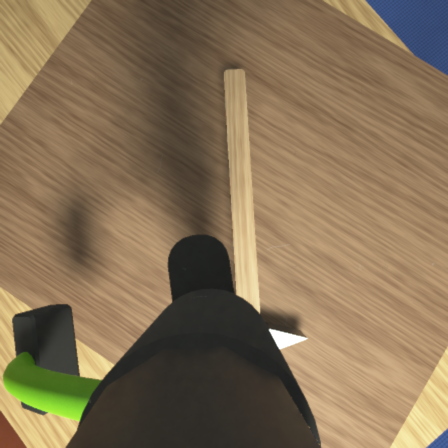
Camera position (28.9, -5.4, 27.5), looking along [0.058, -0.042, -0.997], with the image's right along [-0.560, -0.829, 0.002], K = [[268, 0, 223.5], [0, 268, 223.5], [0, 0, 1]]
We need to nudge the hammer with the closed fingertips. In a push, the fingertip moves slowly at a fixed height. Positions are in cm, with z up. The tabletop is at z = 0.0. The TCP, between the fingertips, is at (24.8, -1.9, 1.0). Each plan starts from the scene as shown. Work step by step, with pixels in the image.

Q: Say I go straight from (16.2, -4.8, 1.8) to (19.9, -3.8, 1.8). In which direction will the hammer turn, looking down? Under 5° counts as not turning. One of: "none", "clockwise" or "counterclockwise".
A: Center of mass: (245, 314)
Path: (294, 359) to (263, 332)
The line of the push goes through the center of mass.
That leaves almost no lever to turn it.
Answer: none

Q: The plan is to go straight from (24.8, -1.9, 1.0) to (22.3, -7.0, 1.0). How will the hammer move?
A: Center of mass: (245, 314)
Path: (216, 298) to (274, 289)
Looking along the push, its line passes 1.9 cm left of the center of mass.
Pushing on the left turns it clockwise.
Answer: It slides, and turns clockwise by about 35° (seen from above).
